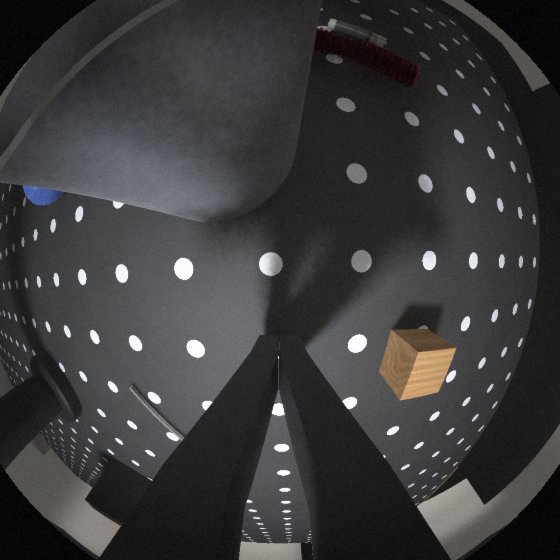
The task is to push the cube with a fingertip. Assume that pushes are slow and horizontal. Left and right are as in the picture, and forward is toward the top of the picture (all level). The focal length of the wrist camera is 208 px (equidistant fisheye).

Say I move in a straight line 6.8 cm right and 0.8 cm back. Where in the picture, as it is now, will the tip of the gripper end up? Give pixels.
(399, 357)

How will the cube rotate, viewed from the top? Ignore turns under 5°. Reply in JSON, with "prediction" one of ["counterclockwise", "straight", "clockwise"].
{"prediction": "straight"}
